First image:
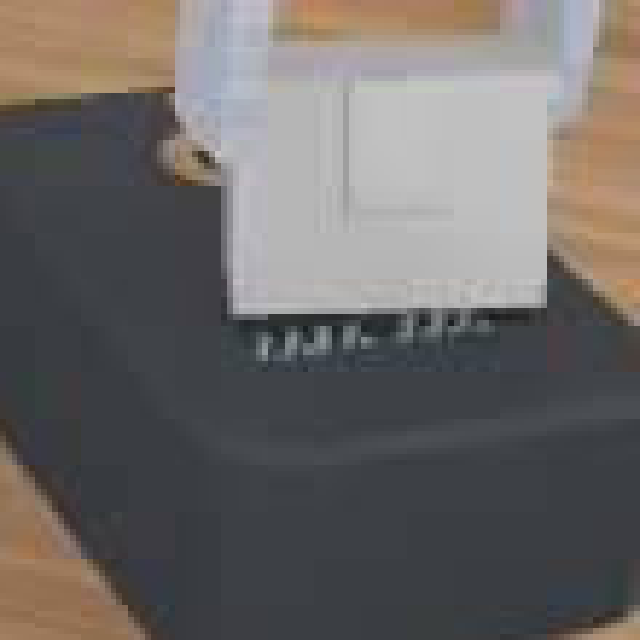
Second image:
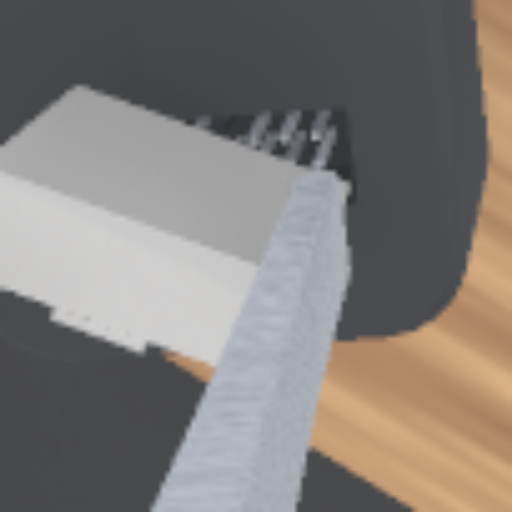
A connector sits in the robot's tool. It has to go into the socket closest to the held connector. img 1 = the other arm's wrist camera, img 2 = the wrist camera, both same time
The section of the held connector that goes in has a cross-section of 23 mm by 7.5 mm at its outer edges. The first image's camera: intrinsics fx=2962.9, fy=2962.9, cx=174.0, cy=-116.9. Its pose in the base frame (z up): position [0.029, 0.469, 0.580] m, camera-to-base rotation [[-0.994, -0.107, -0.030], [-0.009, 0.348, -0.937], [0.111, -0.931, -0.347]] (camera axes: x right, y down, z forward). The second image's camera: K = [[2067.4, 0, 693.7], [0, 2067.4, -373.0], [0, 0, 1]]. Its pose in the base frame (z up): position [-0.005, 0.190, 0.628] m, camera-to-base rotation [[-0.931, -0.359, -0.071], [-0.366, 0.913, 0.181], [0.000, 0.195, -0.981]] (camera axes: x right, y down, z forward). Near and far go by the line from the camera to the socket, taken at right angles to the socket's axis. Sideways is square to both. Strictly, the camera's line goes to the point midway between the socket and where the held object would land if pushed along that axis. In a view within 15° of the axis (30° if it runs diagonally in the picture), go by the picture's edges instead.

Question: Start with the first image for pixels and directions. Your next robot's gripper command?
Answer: Tilt the connector's rear end 7° to the right and 3° toward the viewer, pivoting on its leading end. Turn it 23° anticlockwise, as seen from its rear end. Then guide it straight in.

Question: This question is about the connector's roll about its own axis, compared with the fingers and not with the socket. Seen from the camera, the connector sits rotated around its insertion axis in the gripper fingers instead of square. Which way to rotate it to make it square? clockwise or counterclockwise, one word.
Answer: counterclockwise

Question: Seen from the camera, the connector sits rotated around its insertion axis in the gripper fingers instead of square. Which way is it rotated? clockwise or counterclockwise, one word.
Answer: clockwise
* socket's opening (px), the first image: (377, 312)
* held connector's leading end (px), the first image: (382, 292)
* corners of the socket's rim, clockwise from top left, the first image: (211, 305), (484, 269), (540, 320), (261, 360)
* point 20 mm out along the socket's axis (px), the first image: (414, 69)
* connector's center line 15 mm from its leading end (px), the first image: (385, 103)
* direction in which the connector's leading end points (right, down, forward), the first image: [0.01, 0.96, 0.29]
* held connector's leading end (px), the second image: (201, 176)
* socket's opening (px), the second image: (203, 167)
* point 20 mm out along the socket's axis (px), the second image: (137, 296)
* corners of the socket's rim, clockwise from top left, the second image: (48, 130), (346, 107), (358, 204), (62, 226)
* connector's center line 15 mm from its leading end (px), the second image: (133, 251)
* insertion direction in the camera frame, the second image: [0.00, -0.19, 0.98]
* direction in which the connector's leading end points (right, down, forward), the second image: [0.09, -0.09, 0.99]
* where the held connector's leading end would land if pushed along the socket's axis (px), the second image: (206, 166)
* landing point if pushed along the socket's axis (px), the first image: (379, 312)

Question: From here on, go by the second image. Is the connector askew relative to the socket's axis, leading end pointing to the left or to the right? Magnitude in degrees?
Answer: right, 7°

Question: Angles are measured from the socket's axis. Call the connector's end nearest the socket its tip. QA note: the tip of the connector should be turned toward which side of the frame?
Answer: Left
